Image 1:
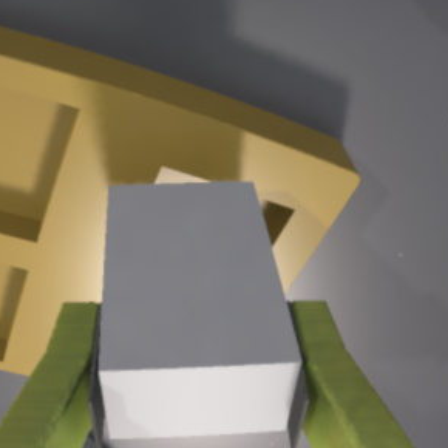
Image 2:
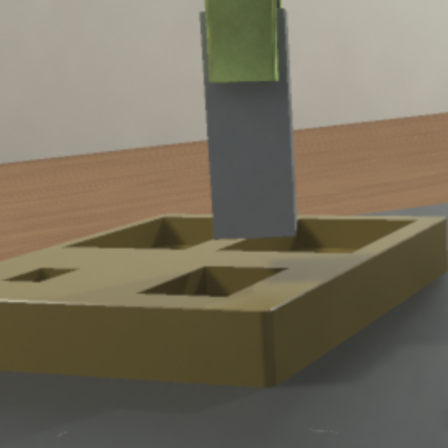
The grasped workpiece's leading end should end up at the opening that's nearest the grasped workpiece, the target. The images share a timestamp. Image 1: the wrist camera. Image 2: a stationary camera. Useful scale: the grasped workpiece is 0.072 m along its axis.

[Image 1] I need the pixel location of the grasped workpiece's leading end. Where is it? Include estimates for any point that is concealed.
[181, 217]
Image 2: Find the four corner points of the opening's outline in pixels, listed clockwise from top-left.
[134, 293], [205, 265], [289, 268], [226, 297]
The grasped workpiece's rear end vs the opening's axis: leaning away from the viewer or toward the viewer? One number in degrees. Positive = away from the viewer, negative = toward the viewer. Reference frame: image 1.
0
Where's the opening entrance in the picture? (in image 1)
[212, 224]
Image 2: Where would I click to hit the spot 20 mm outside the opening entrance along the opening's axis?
[211, 221]
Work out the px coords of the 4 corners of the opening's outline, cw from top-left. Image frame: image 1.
[161, 166], [295, 209], [254, 275], [129, 240]
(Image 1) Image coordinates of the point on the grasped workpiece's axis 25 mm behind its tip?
[186, 269]
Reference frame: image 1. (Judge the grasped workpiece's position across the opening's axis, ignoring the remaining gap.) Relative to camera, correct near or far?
Far
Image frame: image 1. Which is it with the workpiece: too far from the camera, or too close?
Too close to the camera, 15.9 mm.
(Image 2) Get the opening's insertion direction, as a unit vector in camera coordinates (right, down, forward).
[0.04, 0.98, 0.22]
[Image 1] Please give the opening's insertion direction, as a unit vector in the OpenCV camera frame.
[-0.05, -0.70, 0.71]
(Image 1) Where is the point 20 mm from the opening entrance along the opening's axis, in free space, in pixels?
[218, 261]
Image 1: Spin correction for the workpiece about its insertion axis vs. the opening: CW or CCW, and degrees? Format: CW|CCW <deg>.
CW 22
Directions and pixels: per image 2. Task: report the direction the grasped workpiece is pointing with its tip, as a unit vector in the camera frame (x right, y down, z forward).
[0.04, 0.98, 0.22]
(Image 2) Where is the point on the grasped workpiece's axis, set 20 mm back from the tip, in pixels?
[254, 169]
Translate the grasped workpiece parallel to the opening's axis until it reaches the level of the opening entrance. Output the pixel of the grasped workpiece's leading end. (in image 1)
[178, 191]
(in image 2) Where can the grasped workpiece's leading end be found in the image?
[257, 228]
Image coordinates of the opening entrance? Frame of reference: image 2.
[215, 280]
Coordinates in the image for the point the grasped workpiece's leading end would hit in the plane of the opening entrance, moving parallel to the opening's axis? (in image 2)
[260, 272]
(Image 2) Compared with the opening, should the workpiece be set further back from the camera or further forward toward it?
Further forward
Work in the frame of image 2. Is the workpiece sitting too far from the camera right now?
Yes
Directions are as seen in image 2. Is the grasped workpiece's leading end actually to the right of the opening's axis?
yes
